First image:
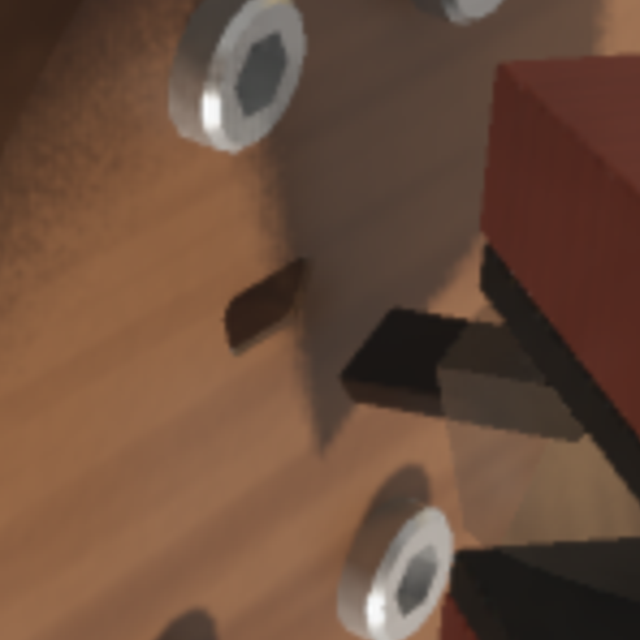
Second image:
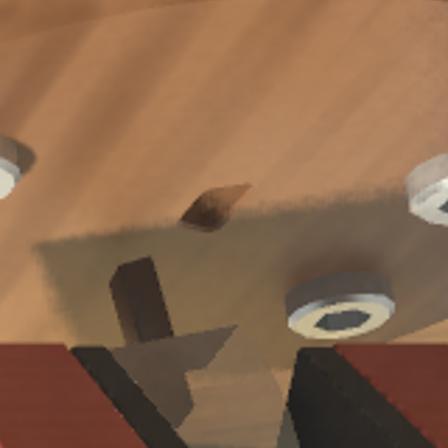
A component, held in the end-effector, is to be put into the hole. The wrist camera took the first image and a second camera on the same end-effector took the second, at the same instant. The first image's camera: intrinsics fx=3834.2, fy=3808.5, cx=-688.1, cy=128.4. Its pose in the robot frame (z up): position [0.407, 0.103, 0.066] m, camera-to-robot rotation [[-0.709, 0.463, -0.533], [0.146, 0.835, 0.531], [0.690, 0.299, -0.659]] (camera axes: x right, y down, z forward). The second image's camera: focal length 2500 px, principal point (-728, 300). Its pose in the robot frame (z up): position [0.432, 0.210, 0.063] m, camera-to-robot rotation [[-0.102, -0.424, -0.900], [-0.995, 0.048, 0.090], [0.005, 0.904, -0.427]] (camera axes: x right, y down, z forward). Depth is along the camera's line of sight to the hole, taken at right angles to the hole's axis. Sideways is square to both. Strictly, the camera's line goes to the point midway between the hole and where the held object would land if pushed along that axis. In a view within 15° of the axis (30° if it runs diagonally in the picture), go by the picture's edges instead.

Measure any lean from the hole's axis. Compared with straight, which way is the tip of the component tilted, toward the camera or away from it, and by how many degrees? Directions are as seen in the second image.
Toward the camera, 9°
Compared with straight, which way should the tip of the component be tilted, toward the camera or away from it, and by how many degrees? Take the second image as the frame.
Away from the camera, 9°
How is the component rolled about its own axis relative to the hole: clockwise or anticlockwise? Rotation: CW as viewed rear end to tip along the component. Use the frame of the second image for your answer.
Anticlockwise
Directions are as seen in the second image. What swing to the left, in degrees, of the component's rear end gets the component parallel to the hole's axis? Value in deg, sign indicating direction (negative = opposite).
5
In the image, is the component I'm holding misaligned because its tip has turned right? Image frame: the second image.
No
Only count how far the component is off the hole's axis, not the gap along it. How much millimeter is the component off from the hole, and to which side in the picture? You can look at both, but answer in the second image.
4 mm to the left
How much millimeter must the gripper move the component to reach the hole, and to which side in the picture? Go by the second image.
4 mm to the right
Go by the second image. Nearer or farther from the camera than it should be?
farther
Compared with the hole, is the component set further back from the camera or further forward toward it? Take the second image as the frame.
Further back
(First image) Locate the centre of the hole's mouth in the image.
(267, 307)
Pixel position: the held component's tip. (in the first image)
(368, 358)
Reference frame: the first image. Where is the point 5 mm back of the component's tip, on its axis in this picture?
(516, 384)
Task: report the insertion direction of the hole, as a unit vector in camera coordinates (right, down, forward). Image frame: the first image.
[-0.69, -0.30, 0.66]
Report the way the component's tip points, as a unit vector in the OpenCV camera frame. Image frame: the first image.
[-0.75, -0.12, 0.65]
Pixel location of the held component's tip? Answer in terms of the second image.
(128, 271)
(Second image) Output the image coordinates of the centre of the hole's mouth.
(213, 208)
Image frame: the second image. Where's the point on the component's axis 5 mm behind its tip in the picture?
(156, 370)
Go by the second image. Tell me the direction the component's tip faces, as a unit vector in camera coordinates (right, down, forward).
[-0.15, -0.94, 0.32]
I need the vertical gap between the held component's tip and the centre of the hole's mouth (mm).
2 mm
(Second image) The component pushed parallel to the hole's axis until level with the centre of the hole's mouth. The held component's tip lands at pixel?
(124, 243)
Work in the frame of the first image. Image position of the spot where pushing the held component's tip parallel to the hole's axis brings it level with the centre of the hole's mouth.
(327, 343)
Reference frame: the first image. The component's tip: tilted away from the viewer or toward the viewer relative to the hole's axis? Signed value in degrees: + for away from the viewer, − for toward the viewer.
0
